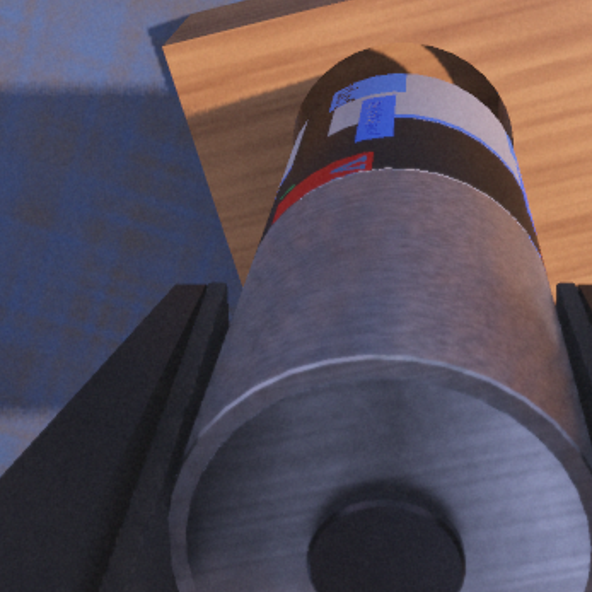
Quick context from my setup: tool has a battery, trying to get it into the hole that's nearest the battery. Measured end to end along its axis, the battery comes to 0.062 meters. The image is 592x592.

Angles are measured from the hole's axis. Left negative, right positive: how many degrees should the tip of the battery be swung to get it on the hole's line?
-2°
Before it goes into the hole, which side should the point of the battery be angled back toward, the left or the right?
It should be angled back toward the left.
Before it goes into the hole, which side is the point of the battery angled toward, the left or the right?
It's angled toward the right.
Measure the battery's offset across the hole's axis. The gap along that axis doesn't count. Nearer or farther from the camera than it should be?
farther
